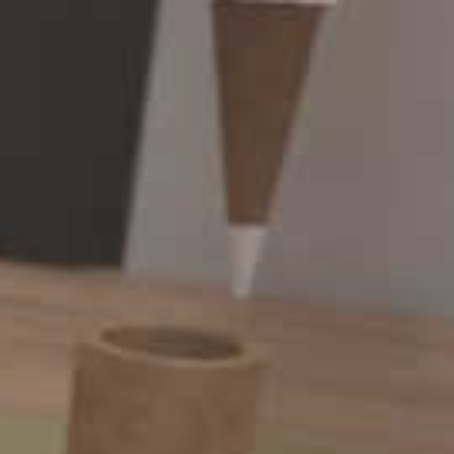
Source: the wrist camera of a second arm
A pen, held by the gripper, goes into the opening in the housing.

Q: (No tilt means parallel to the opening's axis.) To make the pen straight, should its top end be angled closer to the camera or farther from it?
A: It should be angled closer to the camera.
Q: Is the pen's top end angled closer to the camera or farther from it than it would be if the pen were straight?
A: It's angled farther from the camera.
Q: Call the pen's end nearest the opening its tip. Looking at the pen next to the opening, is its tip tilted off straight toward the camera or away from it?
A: Its tip is tilted off toward the camera.
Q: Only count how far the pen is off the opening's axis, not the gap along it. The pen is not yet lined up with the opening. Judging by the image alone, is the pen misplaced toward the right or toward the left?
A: Toward the right
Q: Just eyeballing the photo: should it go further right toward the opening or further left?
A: It should go further left.
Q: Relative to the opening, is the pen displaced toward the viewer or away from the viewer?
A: Away from the viewer
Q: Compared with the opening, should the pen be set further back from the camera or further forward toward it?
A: Further forward
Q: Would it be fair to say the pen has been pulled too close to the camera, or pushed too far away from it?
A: pushed
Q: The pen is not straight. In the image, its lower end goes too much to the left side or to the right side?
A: right
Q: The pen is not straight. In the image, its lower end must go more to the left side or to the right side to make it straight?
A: left
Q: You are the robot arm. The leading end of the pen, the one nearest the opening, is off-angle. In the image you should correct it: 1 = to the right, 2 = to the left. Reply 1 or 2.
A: 2
